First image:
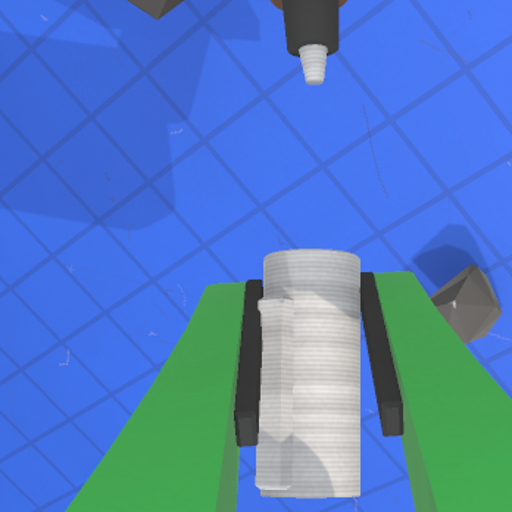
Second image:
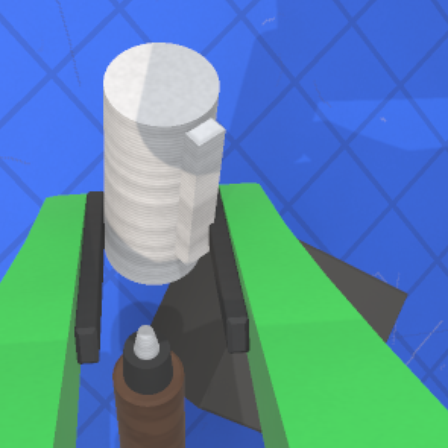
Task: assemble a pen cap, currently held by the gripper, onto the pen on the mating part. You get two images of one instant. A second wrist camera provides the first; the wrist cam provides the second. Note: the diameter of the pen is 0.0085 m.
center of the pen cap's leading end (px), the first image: [312, 257]
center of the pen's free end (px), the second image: [145, 331]
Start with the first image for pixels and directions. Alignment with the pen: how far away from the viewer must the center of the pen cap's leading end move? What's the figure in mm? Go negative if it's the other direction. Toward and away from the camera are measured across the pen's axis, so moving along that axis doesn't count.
3
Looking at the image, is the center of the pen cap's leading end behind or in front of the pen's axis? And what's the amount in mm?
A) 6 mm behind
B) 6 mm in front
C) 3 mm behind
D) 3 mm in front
D
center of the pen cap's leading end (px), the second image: [152, 245]
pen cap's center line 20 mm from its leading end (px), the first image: [311, 401]
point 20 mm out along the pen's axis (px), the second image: [140, 256]
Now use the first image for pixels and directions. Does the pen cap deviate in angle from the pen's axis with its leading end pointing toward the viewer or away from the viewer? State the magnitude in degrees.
2 deg away
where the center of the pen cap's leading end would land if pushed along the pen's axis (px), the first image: [302, 76]
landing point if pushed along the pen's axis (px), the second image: [157, 347]
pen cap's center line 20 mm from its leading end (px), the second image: [157, 153]
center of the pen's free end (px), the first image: [314, 82]
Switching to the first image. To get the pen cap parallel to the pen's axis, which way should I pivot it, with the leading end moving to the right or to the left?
left
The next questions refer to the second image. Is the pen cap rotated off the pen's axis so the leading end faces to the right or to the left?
left
